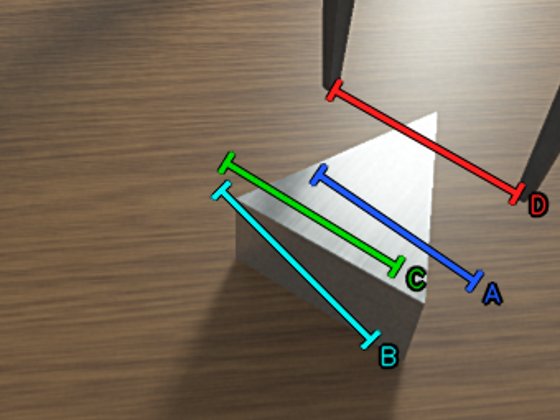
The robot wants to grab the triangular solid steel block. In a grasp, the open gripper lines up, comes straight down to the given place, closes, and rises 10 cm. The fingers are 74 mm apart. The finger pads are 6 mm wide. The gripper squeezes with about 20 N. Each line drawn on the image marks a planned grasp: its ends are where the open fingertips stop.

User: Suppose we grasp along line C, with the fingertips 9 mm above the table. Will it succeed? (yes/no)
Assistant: no
